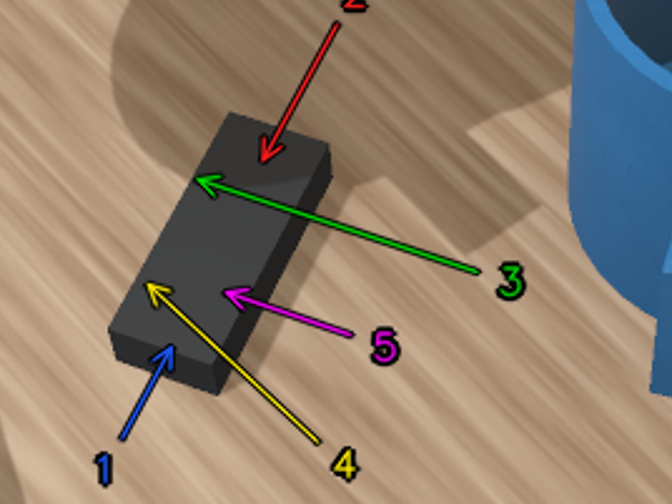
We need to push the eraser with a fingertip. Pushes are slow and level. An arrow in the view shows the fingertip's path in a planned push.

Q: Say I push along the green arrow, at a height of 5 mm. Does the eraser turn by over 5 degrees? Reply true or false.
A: true
